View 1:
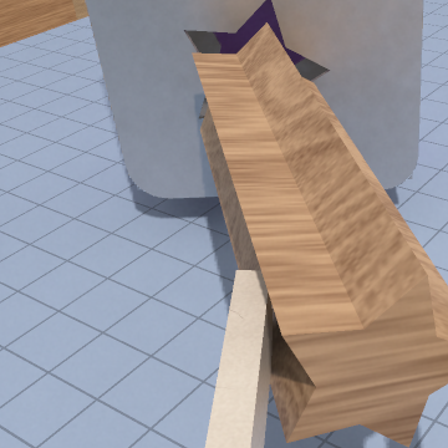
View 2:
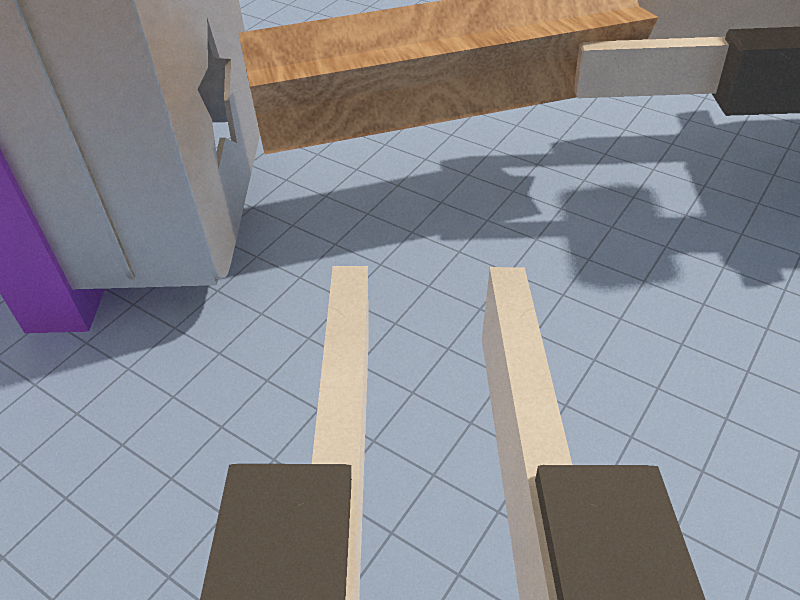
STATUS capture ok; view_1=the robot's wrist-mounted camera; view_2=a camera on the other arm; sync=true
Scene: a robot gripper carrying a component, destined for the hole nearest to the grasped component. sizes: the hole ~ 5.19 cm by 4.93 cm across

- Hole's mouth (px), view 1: (253, 73)
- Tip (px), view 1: (249, 88)
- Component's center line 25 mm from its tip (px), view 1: (262, 116)
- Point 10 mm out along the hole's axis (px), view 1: (250, 84)
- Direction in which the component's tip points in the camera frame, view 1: [-0.26, -0.59, 0.77]
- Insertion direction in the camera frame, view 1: [-0.01, -0.62, 0.79]
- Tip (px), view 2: (252, 97)
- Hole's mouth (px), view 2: (219, 96)
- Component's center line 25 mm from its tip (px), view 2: (319, 85)
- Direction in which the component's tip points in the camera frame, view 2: [-0.97, 0.21, -0.14]
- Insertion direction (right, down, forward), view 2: [-1.00, 0.03, 0.03]
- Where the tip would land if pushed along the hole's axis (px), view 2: (219, 98)
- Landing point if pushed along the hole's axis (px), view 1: (252, 75)
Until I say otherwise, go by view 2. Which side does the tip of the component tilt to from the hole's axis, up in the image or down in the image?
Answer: Down
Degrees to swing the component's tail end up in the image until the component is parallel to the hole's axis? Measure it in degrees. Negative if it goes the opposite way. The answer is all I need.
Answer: -7
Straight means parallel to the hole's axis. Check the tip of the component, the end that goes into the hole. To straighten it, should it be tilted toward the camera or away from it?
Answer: Away from it
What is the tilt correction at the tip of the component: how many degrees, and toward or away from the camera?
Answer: 12° away from the camera
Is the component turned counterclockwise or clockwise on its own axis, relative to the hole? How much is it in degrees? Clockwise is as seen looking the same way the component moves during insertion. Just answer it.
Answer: 3° clockwise
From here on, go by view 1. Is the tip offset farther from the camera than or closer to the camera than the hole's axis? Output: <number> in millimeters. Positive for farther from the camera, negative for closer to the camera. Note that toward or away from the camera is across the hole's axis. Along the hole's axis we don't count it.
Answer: +0.7
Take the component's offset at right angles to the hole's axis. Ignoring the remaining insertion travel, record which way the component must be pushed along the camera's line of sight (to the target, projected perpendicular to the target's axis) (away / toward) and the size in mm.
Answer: Toward, 0.7 mm
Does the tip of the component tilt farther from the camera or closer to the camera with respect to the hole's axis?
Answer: Farther
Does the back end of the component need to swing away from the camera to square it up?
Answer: Yes
